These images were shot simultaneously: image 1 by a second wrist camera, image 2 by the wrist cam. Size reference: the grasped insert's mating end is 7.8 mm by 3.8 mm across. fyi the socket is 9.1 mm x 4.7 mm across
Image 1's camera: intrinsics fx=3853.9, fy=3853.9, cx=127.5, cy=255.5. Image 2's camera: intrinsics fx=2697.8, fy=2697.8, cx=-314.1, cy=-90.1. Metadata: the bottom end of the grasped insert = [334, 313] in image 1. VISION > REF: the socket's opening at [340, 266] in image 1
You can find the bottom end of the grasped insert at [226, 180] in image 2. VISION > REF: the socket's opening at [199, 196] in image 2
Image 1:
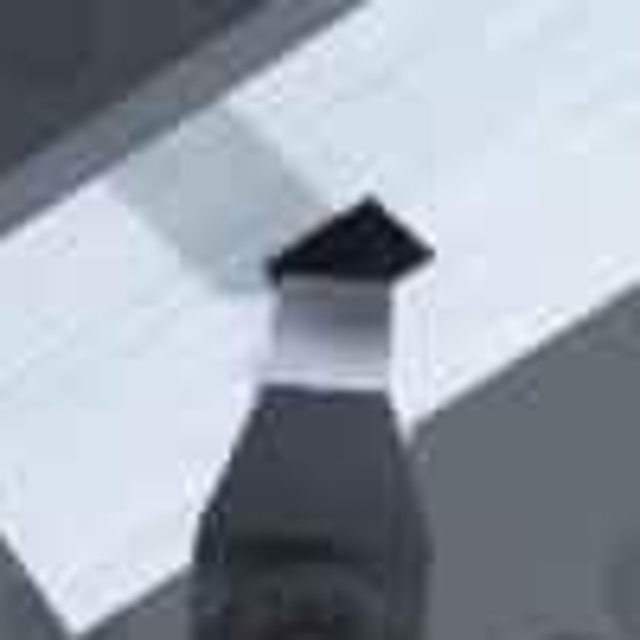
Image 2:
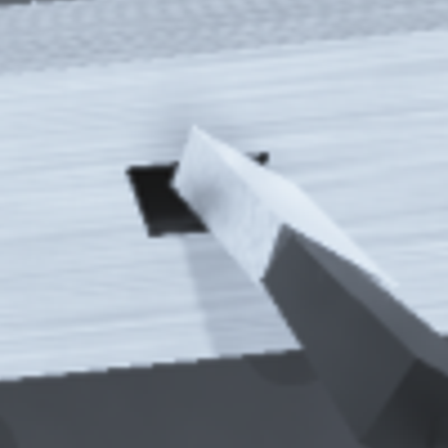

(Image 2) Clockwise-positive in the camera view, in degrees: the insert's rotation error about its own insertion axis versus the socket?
37°
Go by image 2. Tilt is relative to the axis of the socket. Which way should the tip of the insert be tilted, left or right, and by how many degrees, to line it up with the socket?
Right, 5 degrees
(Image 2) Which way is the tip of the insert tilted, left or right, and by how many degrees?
Left, 5 degrees
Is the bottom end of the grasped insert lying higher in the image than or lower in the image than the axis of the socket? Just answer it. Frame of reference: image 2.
higher
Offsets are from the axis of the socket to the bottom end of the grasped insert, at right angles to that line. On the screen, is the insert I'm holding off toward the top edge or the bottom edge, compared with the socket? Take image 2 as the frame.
top
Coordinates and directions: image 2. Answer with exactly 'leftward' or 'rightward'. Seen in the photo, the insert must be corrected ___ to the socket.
leftward
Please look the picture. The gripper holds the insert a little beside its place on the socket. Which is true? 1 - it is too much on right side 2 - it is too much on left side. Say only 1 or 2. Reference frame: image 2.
1
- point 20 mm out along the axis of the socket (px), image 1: [362, 366]
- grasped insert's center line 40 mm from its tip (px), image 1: [309, 582]
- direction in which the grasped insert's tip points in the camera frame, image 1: [0.08, -0.26, 0.96]
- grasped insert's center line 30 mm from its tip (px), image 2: [389, 358]
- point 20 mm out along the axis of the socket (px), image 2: [266, 306]
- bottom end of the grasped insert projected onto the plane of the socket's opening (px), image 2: [221, 171]
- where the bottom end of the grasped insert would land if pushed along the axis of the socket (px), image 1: [332, 304]
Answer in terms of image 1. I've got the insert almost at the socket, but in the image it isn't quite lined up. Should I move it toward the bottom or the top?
top
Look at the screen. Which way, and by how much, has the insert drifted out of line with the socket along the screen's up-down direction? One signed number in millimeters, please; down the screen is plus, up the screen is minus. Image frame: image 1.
+2.0 mm
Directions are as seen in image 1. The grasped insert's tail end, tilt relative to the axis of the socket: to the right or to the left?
left
